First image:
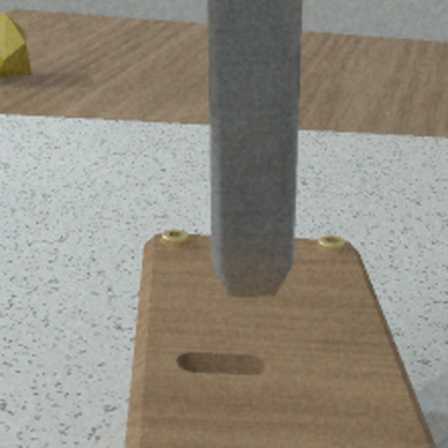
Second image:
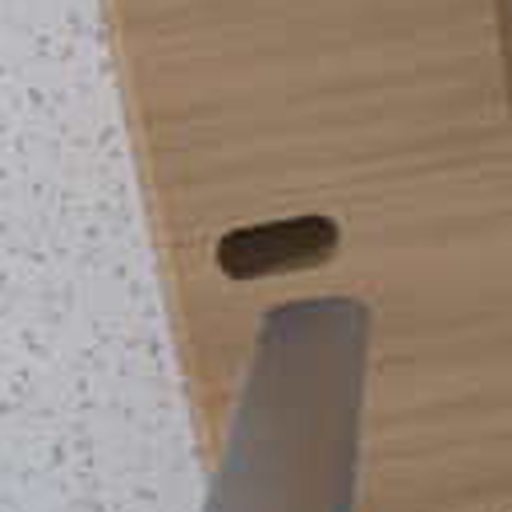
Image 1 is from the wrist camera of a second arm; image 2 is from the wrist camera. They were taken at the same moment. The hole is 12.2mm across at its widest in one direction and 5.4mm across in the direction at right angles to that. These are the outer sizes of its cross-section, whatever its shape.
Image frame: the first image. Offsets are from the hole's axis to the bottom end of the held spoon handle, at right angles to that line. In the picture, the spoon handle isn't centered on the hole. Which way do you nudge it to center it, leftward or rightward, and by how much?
Leftward, 2.9 mm
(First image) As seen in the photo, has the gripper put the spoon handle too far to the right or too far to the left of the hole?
It has put it too far to the right.
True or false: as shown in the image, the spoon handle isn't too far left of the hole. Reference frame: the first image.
True
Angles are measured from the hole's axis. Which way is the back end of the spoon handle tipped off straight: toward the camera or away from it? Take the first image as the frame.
The back end is tipped away from the camera.
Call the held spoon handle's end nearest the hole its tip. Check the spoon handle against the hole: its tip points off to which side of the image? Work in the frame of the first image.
Right
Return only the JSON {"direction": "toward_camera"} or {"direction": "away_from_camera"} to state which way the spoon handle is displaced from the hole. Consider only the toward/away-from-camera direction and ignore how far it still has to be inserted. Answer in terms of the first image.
{"direction": "toward_camera"}
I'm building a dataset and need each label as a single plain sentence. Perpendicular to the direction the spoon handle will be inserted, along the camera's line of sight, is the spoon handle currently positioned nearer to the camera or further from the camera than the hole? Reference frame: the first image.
It is positioned nearer to the camera.
